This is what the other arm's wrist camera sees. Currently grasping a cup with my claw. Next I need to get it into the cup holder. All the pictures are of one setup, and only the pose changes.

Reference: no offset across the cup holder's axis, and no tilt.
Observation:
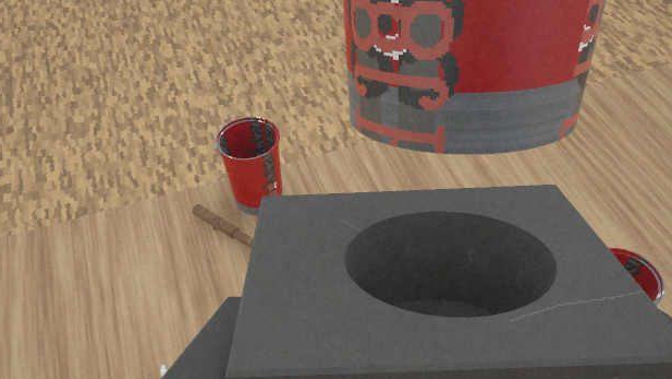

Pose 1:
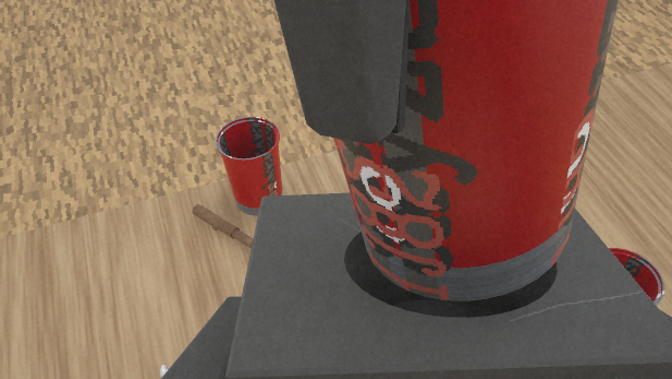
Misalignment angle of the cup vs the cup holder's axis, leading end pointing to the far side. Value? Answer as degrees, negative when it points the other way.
18
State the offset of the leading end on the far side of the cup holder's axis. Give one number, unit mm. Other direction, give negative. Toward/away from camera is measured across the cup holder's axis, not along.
-0.9
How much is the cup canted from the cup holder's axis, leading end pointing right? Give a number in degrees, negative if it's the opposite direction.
6
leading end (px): (462, 222)
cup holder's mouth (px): (447, 256)
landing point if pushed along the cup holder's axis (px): (459, 260)

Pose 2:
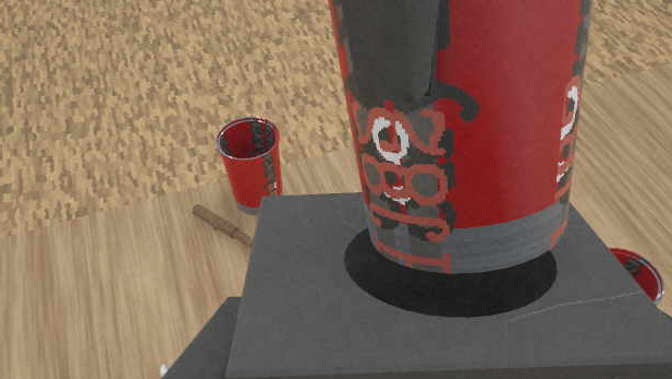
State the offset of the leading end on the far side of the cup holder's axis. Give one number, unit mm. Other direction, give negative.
4.6
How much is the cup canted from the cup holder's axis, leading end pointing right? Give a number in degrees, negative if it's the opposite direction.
7
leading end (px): (464, 223)
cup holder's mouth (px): (447, 256)
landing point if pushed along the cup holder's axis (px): (462, 246)

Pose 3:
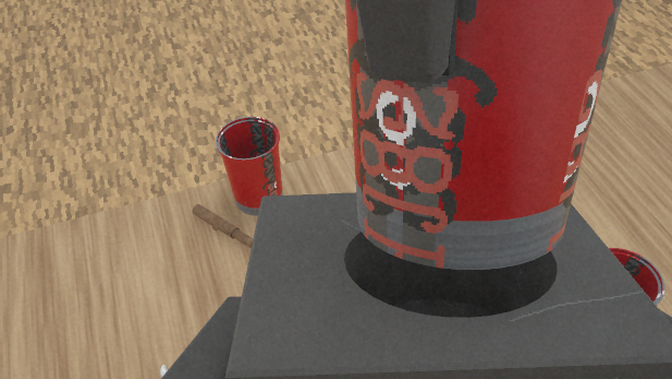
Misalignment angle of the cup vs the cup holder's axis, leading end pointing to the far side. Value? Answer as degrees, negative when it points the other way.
0
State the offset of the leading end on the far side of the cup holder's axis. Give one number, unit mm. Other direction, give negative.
-0.5
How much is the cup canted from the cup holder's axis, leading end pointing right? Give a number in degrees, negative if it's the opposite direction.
0
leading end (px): (457, 218)
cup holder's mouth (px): (447, 256)
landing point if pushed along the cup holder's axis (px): (454, 258)

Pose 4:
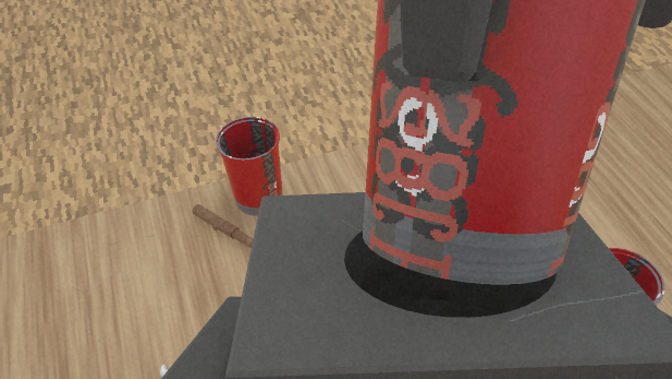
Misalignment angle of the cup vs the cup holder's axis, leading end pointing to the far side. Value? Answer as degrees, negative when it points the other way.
-9
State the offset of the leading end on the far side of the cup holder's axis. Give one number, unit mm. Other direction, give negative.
-0.9
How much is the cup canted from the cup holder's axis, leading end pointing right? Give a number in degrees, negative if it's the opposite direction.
-5
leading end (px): (459, 243)
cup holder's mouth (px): (447, 256)
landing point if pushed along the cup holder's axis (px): (458, 259)

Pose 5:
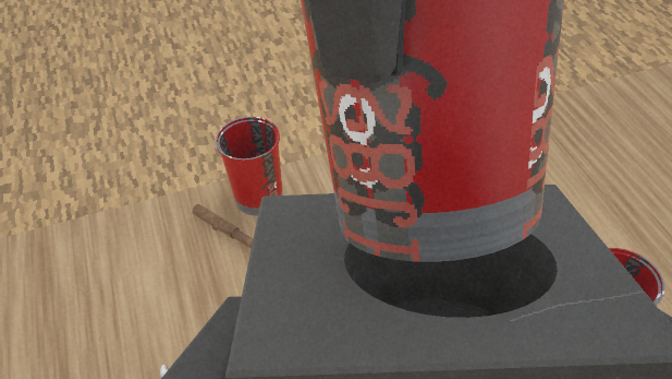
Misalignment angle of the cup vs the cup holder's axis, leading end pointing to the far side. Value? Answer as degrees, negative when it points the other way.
-2
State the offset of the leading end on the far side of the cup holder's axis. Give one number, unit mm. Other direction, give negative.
1.1
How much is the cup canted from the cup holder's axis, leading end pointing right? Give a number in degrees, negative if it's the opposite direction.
6
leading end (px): (437, 215)
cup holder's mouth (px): (447, 256)
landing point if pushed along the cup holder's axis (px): (434, 253)

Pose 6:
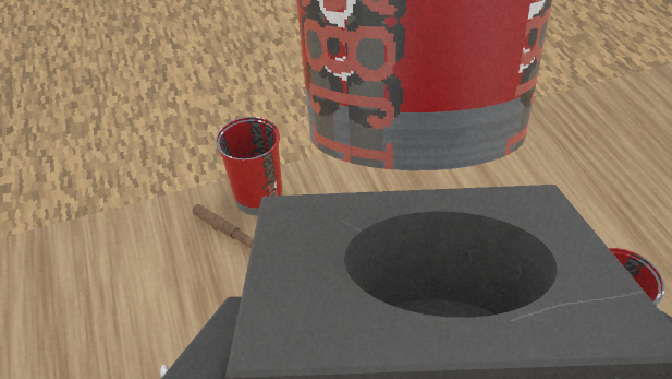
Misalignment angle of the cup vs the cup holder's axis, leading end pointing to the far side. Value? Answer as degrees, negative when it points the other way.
0
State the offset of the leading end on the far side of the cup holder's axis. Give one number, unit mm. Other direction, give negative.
1.0
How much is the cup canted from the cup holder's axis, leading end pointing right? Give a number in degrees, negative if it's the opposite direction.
0
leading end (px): (415, 130)
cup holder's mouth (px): (447, 256)
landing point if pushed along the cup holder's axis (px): (410, 252)

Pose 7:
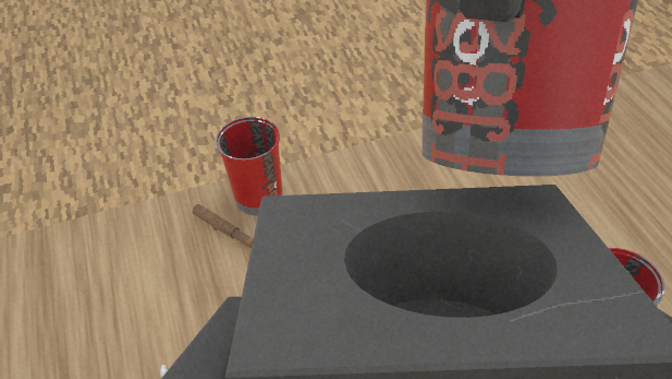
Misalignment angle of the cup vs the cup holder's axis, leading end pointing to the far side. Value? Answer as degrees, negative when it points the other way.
-9
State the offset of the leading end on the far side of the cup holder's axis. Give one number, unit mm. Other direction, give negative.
27.8
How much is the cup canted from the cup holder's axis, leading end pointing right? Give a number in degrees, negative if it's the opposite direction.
0
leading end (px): (507, 155)
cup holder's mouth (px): (447, 256)
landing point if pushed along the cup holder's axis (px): (501, 200)
